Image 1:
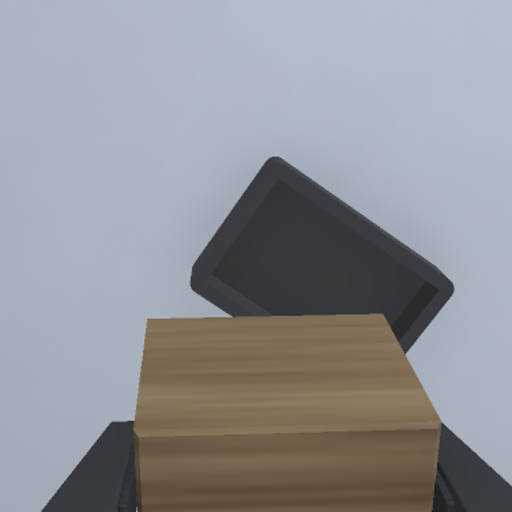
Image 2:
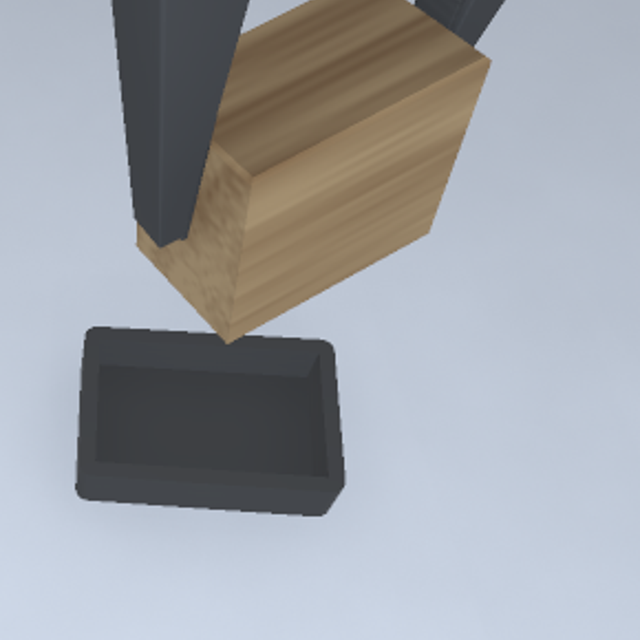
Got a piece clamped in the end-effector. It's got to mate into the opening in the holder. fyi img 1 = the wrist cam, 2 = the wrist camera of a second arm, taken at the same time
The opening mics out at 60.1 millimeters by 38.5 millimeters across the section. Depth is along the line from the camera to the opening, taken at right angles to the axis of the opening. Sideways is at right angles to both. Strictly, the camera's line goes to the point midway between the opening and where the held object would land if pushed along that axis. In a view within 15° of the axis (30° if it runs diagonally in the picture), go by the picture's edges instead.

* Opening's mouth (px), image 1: x=322, y=286
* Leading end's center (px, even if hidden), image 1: x=264, y=380
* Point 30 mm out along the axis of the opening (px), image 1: x=335, y=317
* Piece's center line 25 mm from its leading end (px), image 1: x=274, y=434
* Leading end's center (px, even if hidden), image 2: x=279, y=242
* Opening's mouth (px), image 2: x=209, y=405
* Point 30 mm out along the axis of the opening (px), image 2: x=231, y=344
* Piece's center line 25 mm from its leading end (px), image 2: x=294, y=165
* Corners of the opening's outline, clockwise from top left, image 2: x=100, y=339, x=319, y=352, x=328, y=477, x=95, y=461
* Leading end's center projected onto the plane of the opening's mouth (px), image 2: x=242, y=342
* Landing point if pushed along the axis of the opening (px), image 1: x=257, y=323
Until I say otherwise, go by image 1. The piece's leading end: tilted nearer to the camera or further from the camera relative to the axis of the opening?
Nearer
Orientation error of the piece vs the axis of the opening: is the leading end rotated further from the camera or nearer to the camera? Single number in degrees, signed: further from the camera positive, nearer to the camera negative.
-6
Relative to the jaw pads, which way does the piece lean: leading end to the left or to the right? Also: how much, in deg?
2 degrees left
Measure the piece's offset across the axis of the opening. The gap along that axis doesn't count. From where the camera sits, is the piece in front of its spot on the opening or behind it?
behind
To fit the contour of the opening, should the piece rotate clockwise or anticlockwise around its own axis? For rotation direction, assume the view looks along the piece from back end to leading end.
Clockwise
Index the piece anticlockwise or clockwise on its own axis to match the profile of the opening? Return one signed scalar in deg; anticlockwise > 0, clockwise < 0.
-35
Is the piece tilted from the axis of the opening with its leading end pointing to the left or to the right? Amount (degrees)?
1 degree left
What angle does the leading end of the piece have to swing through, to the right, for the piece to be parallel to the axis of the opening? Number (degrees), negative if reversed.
1
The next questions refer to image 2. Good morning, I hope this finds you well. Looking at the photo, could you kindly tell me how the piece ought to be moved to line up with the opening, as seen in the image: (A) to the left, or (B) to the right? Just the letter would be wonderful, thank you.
A
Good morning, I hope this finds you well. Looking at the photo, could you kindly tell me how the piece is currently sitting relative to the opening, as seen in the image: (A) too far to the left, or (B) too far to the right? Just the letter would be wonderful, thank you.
B
